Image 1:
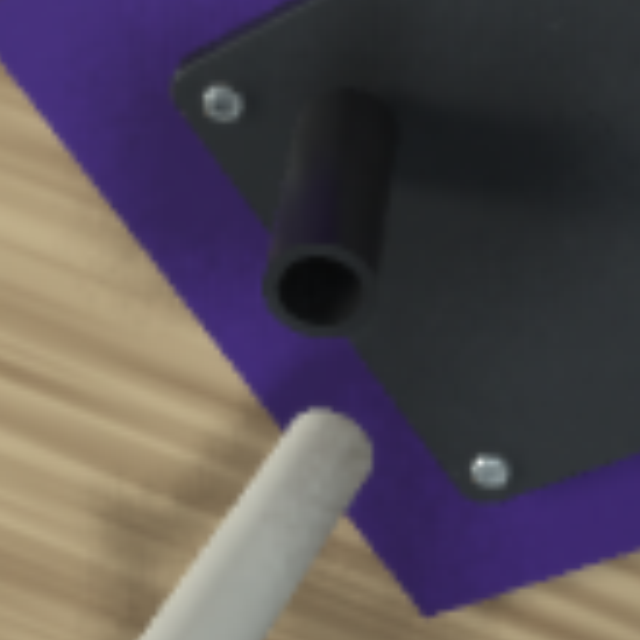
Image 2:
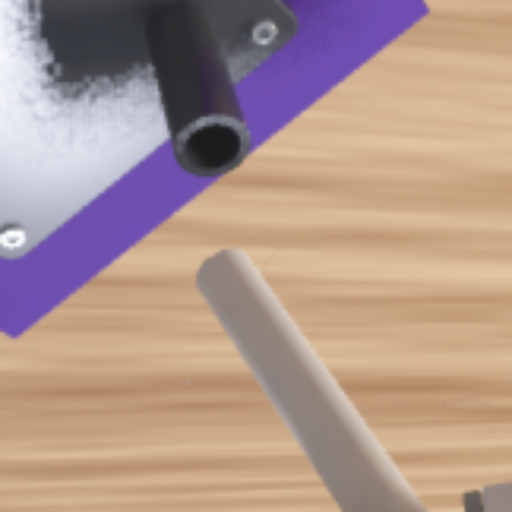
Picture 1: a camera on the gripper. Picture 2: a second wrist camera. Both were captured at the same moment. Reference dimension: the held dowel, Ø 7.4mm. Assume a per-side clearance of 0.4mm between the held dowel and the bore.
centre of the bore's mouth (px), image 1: [319, 291]
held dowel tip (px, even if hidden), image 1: [333, 444]
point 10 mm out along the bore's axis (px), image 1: [309, 353]
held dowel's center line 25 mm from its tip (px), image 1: [214, 622]
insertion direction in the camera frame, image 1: [0.26, -0.52, 0.81]
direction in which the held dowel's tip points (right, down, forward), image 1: [0.51, -0.42, 0.75]
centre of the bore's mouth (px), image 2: [212, 146]
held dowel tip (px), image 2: [220, 268]
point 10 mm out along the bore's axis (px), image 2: [225, 192]
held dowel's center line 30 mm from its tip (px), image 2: [339, 445]
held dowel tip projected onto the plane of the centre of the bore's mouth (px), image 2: [190, 155]
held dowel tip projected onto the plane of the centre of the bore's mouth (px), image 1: [354, 289]

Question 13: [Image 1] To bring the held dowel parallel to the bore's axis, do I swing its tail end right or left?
right

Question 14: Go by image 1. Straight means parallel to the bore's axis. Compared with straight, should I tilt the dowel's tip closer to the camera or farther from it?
Closer to the camera.

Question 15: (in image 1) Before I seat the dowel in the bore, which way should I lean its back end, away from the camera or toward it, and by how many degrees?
Away from the camera, by 3 degrees.
